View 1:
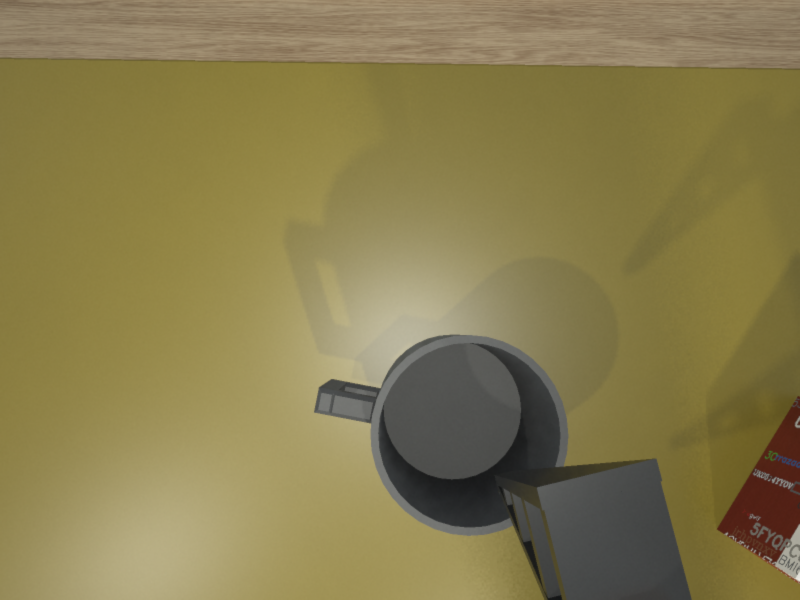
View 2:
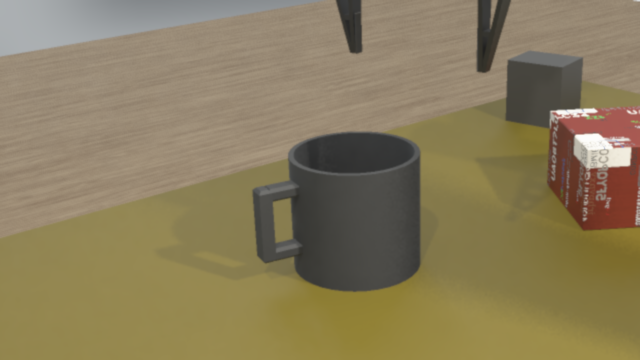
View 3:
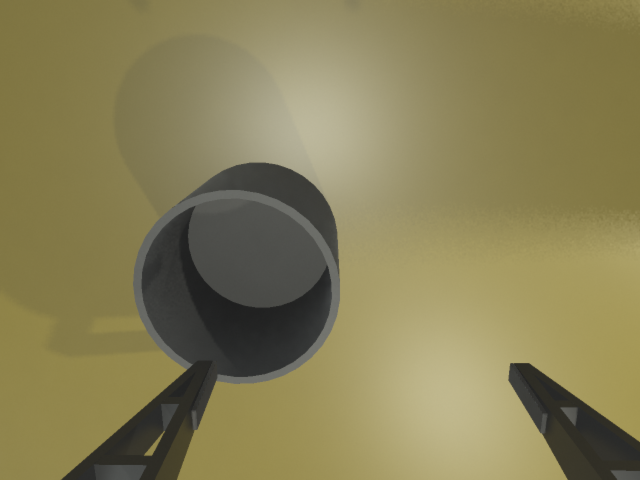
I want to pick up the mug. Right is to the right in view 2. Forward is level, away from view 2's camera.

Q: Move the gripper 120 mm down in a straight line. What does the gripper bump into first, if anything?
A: Nothing
